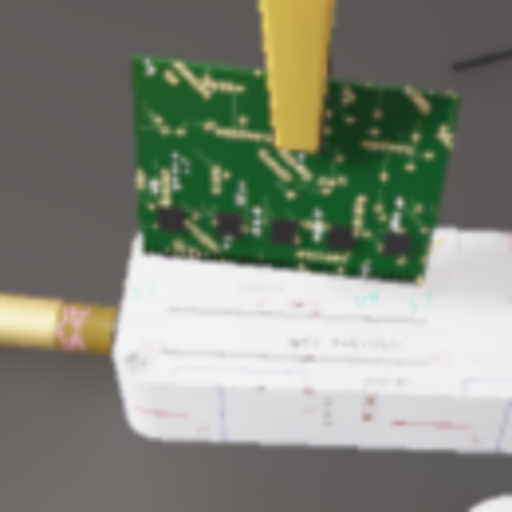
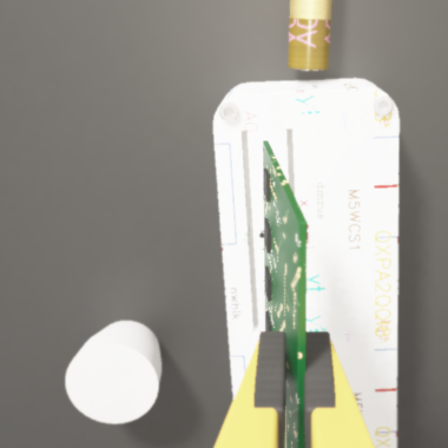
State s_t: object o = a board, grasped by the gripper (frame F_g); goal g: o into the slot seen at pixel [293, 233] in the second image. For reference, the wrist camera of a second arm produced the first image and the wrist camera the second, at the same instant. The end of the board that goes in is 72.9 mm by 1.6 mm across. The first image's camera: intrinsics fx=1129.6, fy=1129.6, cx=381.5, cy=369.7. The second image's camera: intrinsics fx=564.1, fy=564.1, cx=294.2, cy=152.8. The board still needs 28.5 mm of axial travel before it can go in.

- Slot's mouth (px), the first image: (298, 315)
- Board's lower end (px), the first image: (283, 270)
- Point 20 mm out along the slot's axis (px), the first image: (298, 268)
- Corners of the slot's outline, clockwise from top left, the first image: (170, 306), (424, 318), (424, 324), (170, 312)
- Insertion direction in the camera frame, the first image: [-0.06, 0.59, 0.81]
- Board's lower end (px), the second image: (266, 261)
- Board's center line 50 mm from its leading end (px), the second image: (296, 372)
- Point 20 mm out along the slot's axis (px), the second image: (294, 258)
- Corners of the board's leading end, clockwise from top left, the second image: (262, 145), (268, 145), (270, 363), (265, 363)
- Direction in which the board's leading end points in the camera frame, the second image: [-0.17, -0.28, 0.94]
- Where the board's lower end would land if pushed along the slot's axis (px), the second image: (268, 225)
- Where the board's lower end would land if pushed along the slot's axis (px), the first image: (284, 338)
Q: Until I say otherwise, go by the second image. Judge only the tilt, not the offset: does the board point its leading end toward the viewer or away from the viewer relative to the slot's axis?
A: Toward
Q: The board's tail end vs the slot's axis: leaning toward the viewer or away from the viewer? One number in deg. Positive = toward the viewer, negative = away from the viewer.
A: -3
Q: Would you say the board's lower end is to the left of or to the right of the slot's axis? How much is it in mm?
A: Left, 8.5 mm
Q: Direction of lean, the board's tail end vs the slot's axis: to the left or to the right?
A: Right
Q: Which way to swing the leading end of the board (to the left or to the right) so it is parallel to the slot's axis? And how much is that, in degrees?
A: Right, 9°
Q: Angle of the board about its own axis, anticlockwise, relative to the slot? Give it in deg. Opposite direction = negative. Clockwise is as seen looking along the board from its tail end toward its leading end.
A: -2
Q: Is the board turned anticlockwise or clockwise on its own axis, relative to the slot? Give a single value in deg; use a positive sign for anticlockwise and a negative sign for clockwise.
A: -2
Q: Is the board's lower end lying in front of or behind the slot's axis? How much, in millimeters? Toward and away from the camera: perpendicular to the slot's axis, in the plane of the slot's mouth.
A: In front, 3.0 mm
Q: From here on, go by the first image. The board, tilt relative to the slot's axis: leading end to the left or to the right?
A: Left
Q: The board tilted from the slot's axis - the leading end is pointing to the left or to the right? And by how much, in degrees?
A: Left, 3°
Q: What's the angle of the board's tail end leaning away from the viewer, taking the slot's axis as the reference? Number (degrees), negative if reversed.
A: 8
